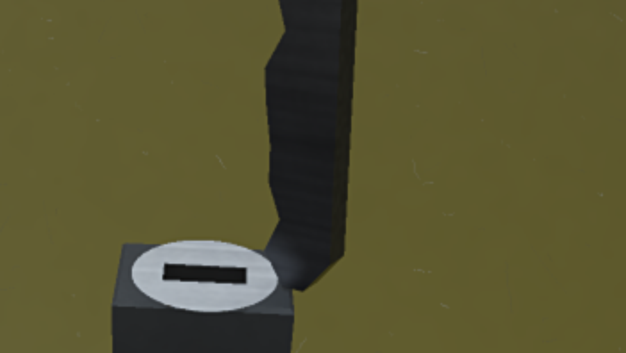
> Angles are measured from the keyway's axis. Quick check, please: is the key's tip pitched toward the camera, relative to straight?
Yes

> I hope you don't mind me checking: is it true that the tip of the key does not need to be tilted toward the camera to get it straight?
Yes

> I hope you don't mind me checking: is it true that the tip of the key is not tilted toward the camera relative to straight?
No

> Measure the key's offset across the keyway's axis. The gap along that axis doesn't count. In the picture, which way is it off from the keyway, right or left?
right

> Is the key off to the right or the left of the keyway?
It's off to the right.

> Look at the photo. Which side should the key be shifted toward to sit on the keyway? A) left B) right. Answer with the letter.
A

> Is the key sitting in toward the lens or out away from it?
in

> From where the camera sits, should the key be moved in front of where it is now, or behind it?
behind

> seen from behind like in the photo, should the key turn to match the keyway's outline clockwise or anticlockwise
anticlockwise

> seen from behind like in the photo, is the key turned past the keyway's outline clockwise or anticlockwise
clockwise

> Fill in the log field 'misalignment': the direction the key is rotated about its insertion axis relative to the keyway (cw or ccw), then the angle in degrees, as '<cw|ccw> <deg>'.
cw 33

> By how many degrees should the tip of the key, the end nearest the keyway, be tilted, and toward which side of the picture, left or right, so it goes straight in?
4° to the left

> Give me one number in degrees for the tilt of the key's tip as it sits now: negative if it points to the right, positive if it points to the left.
-4°

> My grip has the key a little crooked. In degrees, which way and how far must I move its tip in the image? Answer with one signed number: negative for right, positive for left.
4°
